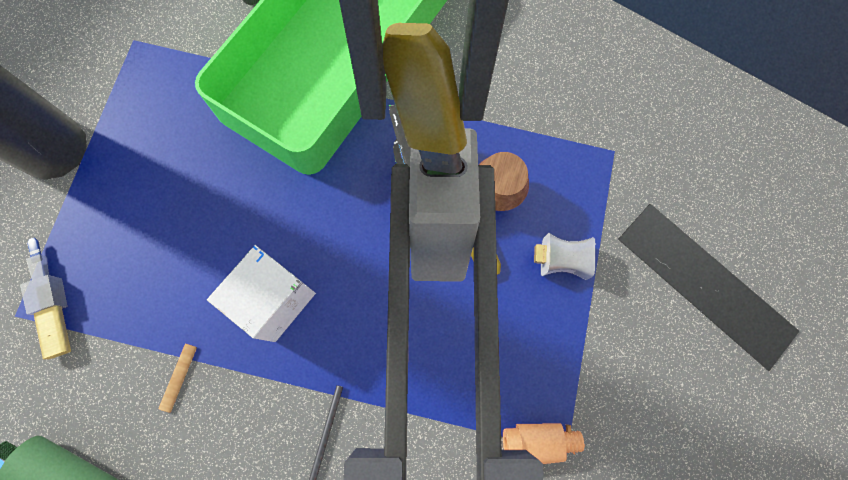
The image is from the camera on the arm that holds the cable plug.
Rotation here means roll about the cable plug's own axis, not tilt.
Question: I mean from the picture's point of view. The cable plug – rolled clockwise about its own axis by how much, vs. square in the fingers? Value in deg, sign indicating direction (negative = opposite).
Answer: 24
